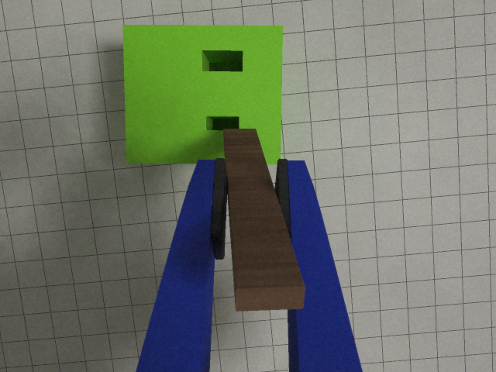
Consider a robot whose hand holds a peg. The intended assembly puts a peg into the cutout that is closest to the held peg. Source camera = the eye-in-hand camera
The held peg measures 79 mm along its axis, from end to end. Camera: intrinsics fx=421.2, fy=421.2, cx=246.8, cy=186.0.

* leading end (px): (239, 135)
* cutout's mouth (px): (222, 123)
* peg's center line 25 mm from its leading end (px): (245, 164)
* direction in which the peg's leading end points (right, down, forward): [-0.07, -0.42, 0.90]
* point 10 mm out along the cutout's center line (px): (220, 122)

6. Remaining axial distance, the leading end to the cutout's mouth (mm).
Unclear when looking along the axis: probably 0 to 11 mm. A look from the side would settle it.
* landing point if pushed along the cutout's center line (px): (239, 134)

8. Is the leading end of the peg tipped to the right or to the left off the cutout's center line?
left

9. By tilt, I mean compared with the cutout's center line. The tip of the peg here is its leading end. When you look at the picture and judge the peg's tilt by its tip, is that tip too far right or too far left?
The tip is too far left.

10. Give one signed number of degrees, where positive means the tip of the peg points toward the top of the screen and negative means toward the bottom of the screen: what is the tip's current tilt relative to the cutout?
18

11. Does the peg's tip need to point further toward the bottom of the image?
Yes

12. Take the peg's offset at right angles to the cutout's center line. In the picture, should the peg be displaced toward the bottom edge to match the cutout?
No

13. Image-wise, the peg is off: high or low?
Low

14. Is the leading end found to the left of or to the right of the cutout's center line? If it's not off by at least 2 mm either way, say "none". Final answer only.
right

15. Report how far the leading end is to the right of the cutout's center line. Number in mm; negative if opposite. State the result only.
+5.7
